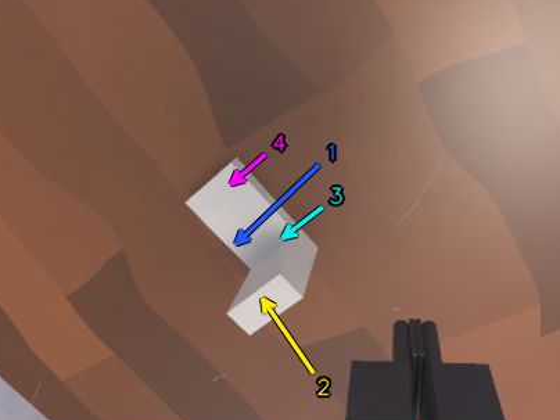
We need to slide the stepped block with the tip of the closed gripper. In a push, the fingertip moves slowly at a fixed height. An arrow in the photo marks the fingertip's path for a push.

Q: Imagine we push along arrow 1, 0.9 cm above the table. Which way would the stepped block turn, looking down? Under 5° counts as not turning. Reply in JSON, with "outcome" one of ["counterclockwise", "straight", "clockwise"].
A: {"outcome": "counterclockwise"}
